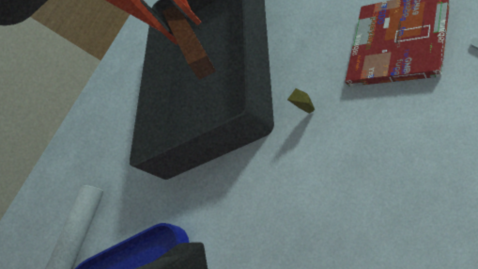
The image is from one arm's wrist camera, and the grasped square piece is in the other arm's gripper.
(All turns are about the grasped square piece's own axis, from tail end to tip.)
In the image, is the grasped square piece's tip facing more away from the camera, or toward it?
Toward
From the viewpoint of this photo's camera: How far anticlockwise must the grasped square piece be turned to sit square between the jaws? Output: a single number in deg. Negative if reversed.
15
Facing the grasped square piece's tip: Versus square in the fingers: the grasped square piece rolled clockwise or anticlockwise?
Clockwise
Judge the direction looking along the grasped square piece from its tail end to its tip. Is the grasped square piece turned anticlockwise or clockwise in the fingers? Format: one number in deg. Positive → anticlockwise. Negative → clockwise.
15
